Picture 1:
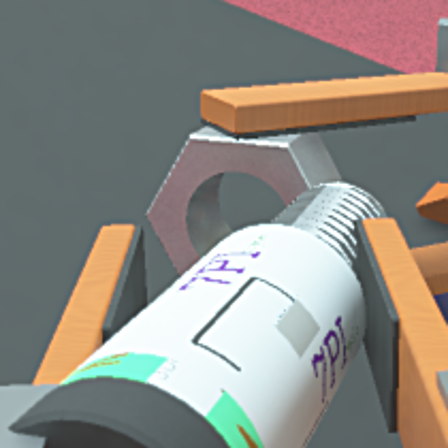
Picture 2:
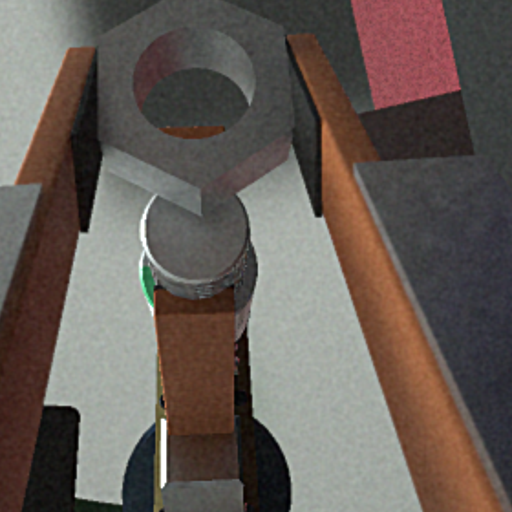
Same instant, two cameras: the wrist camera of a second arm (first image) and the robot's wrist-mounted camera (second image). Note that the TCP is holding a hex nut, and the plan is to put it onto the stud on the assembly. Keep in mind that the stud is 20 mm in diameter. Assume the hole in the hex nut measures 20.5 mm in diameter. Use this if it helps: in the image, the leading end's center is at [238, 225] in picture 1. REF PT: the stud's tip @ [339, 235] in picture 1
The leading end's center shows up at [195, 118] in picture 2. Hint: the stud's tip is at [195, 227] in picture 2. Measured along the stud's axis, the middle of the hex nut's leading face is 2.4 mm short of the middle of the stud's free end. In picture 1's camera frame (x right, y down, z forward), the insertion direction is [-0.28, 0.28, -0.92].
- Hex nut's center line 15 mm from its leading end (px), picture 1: [263, 203]
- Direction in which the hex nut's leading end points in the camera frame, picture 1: [-0.28, 0.28, -0.92]
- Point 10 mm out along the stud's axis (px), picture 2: [194, 212]
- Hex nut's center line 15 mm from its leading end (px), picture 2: [194, 85]
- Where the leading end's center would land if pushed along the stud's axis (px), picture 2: [196, 123]
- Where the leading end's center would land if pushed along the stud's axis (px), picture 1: [233, 229]
